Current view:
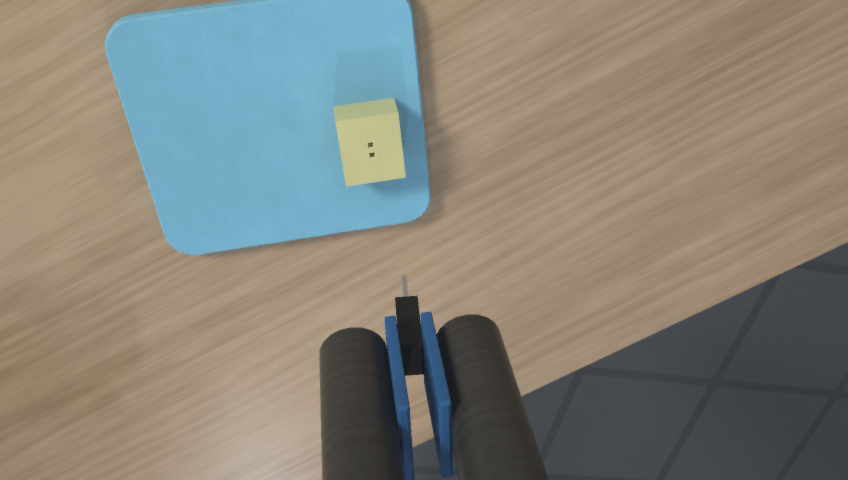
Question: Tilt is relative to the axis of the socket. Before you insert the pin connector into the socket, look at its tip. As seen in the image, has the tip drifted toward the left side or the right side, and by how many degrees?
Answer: The right side, 4 degrees
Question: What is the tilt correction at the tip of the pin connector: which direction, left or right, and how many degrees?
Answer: Left, 4°
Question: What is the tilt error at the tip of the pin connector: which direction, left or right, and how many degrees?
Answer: Right, 4°
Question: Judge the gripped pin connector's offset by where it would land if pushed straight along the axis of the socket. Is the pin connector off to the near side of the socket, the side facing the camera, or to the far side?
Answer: near
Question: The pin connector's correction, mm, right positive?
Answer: -1 mm
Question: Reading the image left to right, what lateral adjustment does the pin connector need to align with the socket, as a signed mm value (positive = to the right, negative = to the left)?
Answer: -1 mm
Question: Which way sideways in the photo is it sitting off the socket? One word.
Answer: right
